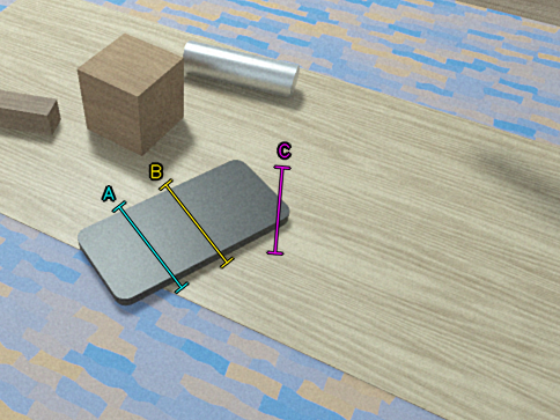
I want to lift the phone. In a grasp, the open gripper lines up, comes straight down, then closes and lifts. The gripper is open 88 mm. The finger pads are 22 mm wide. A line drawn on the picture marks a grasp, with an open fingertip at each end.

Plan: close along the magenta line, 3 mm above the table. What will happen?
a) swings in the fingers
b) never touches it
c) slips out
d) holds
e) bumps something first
c
